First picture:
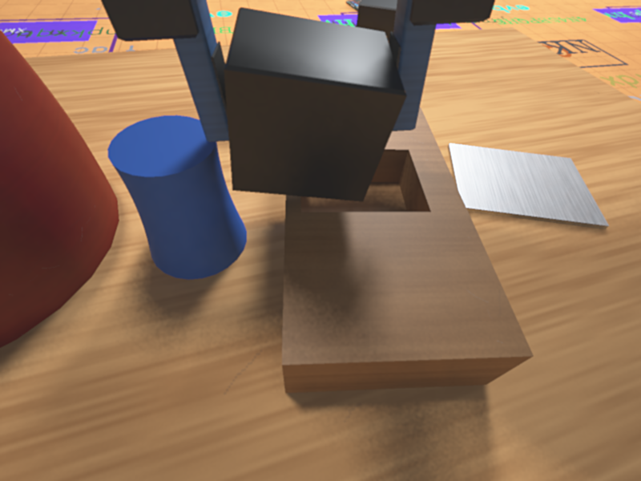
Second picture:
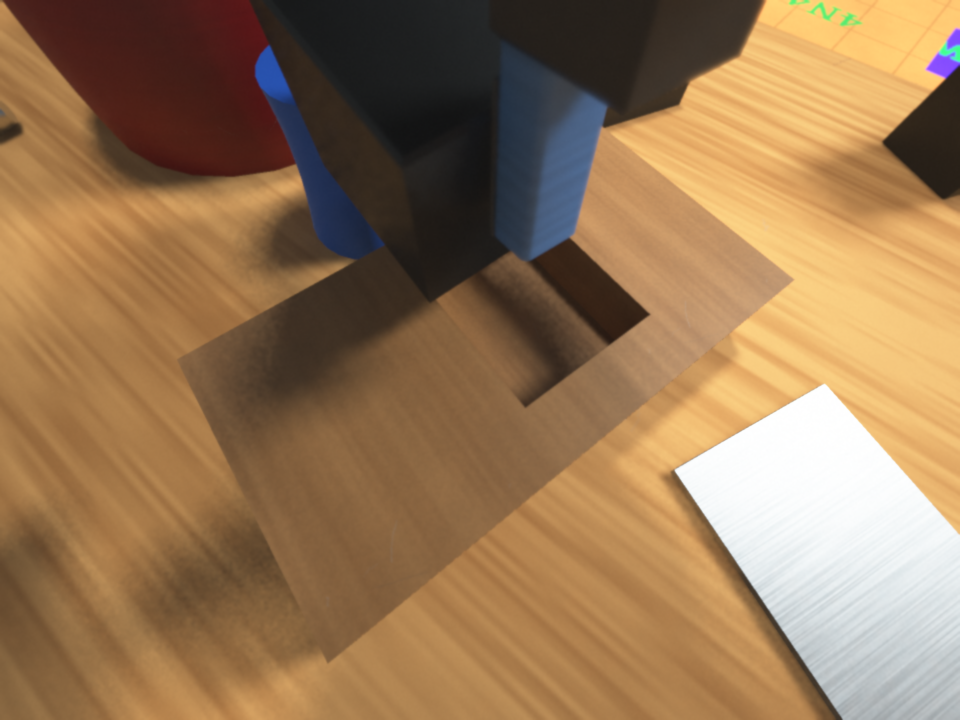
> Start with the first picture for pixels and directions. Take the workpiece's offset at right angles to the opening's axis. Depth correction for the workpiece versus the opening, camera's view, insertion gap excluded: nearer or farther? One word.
farther
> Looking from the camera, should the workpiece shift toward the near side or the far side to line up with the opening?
Far side
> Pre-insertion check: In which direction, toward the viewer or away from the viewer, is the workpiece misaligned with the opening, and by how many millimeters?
Toward the viewer, 10.1 mm
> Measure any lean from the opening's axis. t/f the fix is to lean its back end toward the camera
false
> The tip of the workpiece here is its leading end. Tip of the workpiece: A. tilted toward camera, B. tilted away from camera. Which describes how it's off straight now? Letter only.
B
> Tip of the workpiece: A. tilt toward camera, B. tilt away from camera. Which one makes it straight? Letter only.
A
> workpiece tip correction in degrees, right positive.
7
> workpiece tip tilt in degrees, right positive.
-7
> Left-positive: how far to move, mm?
-22.6 mm
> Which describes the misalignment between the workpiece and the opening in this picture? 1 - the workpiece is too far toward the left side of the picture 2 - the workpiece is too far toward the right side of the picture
1
